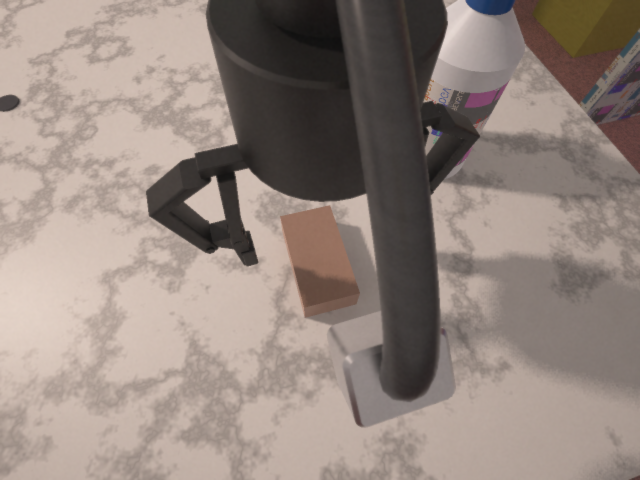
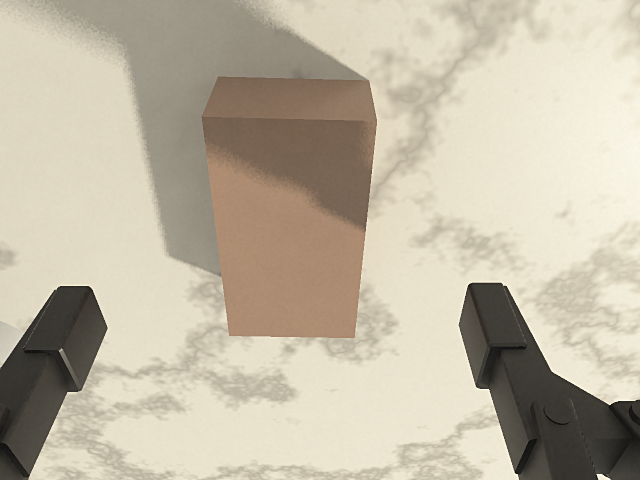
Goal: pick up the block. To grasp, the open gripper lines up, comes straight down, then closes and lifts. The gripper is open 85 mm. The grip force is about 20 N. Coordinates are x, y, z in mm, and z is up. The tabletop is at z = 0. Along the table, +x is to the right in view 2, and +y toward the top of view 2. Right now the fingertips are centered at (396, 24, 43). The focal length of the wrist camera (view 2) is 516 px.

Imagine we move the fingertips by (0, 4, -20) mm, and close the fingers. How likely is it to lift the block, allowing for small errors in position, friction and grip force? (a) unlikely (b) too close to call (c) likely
b
